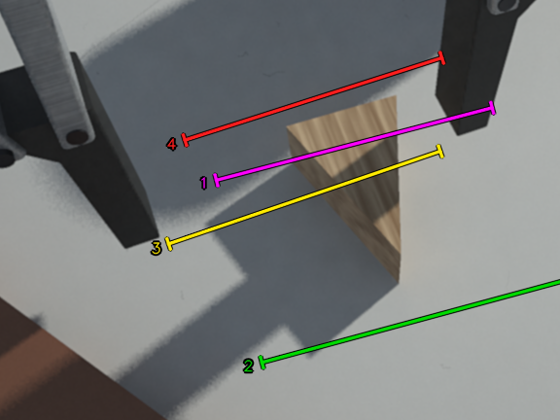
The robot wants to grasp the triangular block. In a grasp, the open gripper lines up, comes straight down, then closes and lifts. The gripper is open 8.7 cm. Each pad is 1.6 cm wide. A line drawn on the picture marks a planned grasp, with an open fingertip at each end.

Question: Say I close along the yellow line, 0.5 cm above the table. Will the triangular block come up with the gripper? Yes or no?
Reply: Yes
